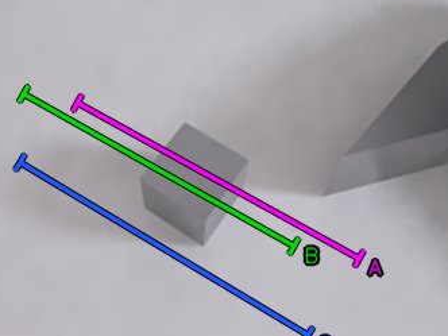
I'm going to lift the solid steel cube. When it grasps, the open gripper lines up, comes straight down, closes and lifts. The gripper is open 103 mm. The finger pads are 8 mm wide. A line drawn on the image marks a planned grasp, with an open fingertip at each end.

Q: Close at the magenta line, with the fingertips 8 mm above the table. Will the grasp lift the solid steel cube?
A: Yes.
